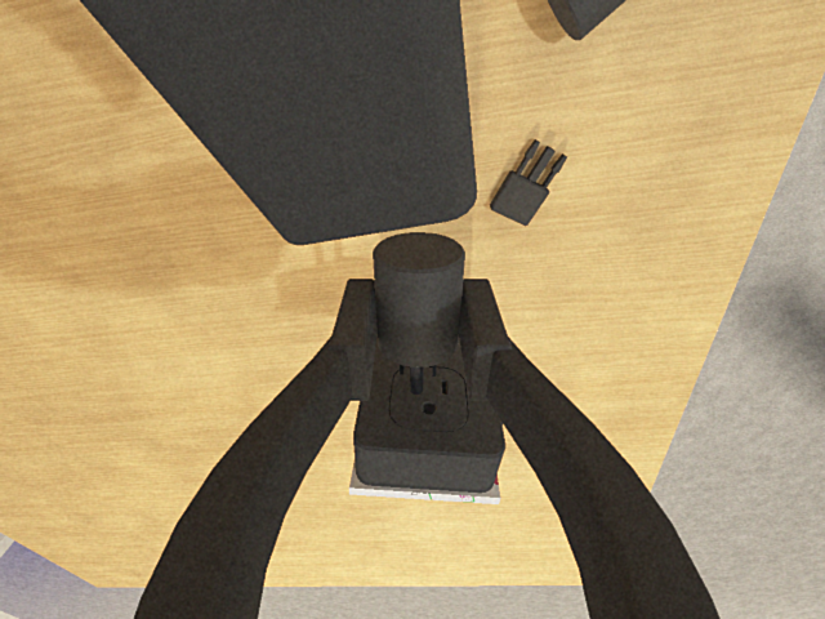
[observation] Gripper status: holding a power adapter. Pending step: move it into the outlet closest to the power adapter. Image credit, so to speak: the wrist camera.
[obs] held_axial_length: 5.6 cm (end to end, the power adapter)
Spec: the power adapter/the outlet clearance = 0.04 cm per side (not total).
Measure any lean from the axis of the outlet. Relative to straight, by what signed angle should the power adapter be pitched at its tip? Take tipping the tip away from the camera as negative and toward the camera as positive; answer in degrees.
-2°
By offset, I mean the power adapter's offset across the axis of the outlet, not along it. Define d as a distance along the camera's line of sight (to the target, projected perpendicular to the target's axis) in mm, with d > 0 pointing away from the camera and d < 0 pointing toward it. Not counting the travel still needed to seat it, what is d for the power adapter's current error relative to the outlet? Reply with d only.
2
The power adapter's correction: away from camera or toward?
Toward the camera.
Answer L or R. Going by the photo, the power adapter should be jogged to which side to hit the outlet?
R
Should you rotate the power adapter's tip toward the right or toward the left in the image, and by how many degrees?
Toward the left, 3°
